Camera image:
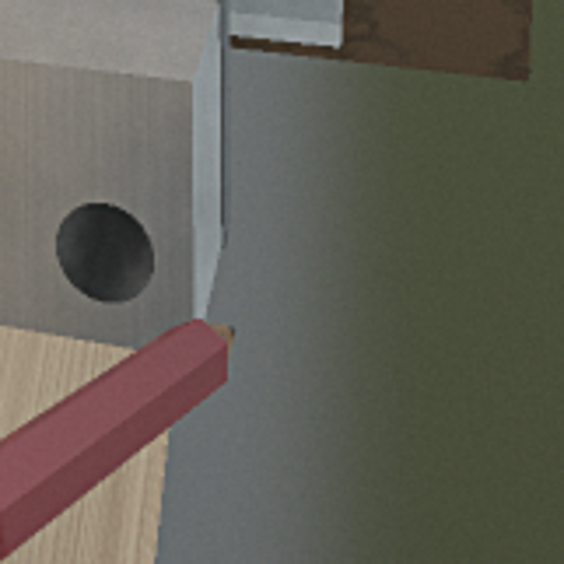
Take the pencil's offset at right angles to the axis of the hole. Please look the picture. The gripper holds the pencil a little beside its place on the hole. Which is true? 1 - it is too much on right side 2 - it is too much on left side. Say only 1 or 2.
1
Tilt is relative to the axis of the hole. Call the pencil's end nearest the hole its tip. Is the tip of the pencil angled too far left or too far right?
Too far right
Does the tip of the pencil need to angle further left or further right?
Further left
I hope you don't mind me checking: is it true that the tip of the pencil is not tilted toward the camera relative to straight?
Yes
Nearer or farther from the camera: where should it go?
farther
